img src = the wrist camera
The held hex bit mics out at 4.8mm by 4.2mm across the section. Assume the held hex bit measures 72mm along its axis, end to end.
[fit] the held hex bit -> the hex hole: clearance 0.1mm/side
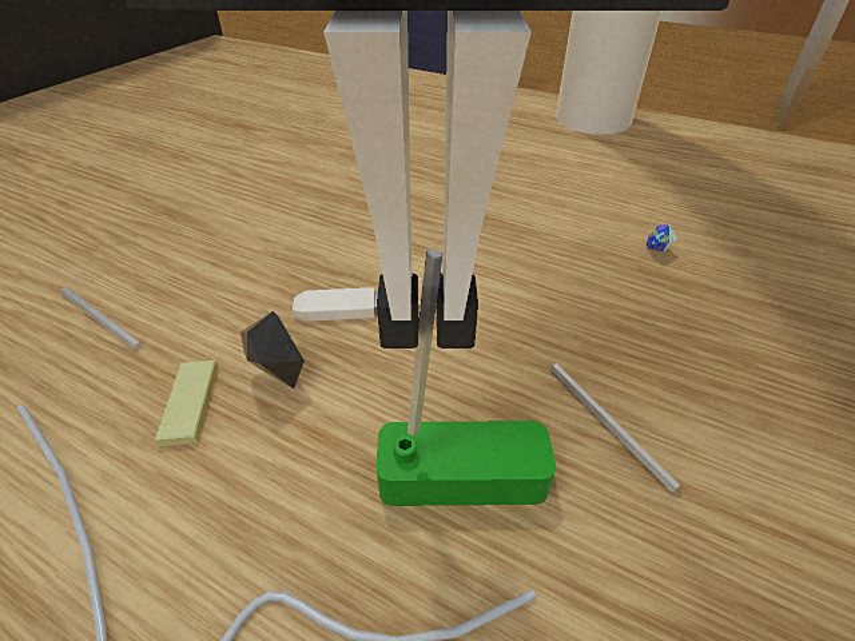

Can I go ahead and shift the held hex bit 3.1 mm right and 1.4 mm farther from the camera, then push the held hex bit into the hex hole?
Not yet. That move goes the wrong way. Swing the held hex bit's upper end 5° left, pivoting on its lower end. Move the held hex bit 3.1 mm left and 1.4 mm farther from the camera. Then push it straight in.
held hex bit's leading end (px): (413, 430)
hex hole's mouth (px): (405, 444)
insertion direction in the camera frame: [0.00, 0.74, 0.67]
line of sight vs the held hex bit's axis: 38°
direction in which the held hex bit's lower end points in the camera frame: [-0.09, 0.76, 0.64]
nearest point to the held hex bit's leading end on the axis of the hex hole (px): (404, 427)
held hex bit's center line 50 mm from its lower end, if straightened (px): (410, 324)
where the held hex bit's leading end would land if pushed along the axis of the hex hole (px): (414, 447)
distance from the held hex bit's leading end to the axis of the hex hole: 3.5 mm
